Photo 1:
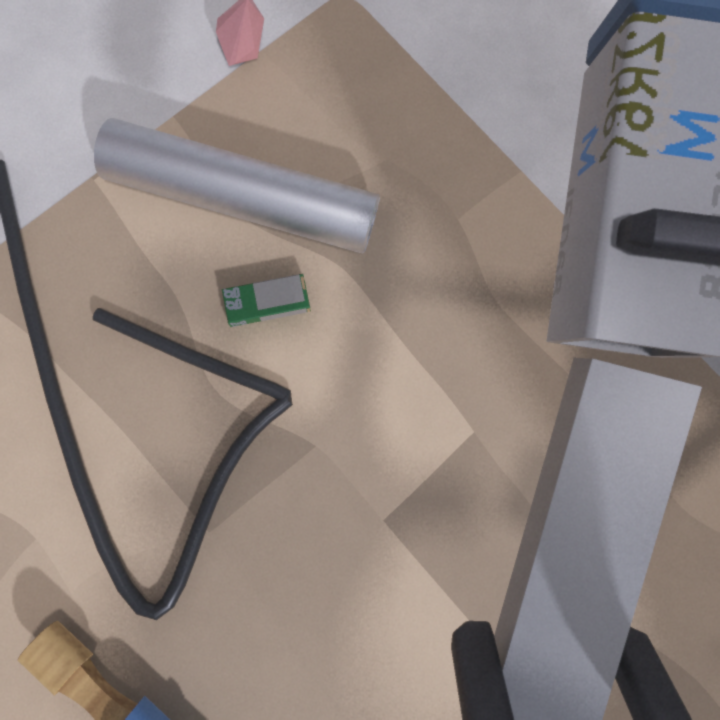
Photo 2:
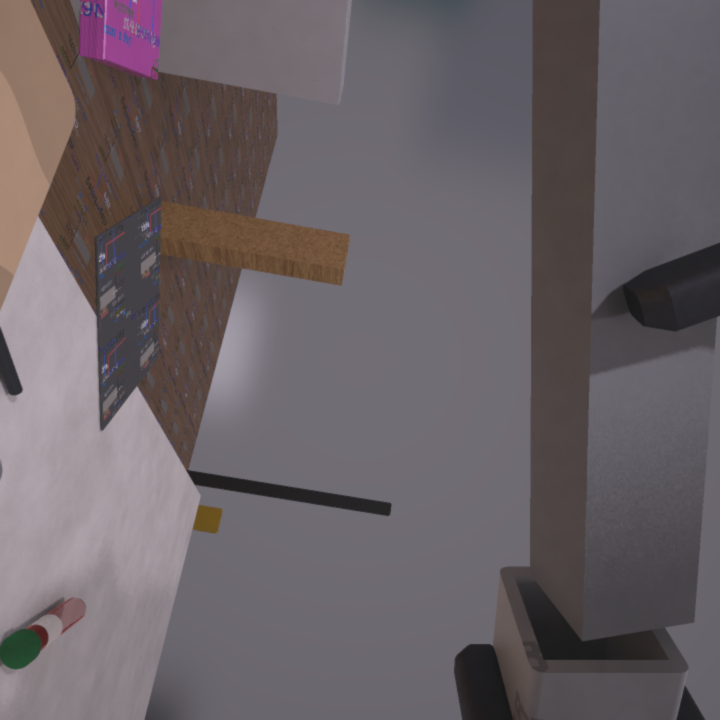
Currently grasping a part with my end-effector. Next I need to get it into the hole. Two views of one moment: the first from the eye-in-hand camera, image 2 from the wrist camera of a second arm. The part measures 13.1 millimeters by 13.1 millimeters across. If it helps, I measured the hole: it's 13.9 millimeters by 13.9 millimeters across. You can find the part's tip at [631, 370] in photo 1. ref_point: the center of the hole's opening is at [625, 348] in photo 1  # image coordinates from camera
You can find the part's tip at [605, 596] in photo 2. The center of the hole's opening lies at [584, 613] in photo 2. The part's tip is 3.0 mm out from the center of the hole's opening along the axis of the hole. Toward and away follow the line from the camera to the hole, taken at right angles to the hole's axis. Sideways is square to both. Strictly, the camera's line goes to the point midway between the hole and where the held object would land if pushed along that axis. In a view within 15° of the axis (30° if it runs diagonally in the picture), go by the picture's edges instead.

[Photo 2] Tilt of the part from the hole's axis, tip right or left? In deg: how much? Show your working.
Tip at [605, 596]
50 mm back along its center line: [622, 153]
If it were straight, that would be at [681, 149]
The difference has a component of 59.8 px left
At about 11.5 px/mm, that's 59.8 / 11.5 = 5.2 mm
Its tail end leans asin(5.2 / 50) = 6° that way, so its tip points right
Answer: right, 6 degrees
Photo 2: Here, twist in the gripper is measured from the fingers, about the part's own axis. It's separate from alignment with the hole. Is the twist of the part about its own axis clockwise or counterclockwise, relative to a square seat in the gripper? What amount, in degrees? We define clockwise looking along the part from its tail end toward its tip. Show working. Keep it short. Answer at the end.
Across its tip, its midline runs from [553, 604] to [656, 588]
Square in the fingers, that would run from [550, 598] to [662, 593]
So it's rolled about 10° counterclockwise
Answer: counterclockwise, 10 degrees
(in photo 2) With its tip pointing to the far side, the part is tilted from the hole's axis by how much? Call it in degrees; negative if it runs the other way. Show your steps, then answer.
If it were straight, the part would be seen about 52° from end-on
It's seen about 57° from end-on
Its tail end leans 57 - 52 = 5° to the far side, so its tip points to the near side
Answer: -5
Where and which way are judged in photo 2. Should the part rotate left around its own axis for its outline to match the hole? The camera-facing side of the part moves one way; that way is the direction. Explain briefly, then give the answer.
Across its tip, its midline runs from [553, 604] to [656, 588]
Matched to the hole, that would run from [550, 598] to [661, 593]
So it's rolled about 9° right
Answer: yes
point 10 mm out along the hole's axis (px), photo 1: [615, 420]
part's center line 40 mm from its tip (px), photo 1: [550, 651]
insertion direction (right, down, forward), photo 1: [0.14, -0.99, 0.00]
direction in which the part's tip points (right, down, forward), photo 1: [0.26, -0.96, -0.06]
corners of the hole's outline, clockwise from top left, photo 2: [513, 575], [619, 575], [669, 660], [543, 660]
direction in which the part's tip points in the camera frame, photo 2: [0.06, 0.97, 0.23]
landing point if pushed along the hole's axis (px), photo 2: [602, 616]
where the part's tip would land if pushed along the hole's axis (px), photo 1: [634, 348]
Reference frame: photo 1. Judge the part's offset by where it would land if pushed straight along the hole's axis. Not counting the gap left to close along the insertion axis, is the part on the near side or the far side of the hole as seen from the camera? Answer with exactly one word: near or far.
near
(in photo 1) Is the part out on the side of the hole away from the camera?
No
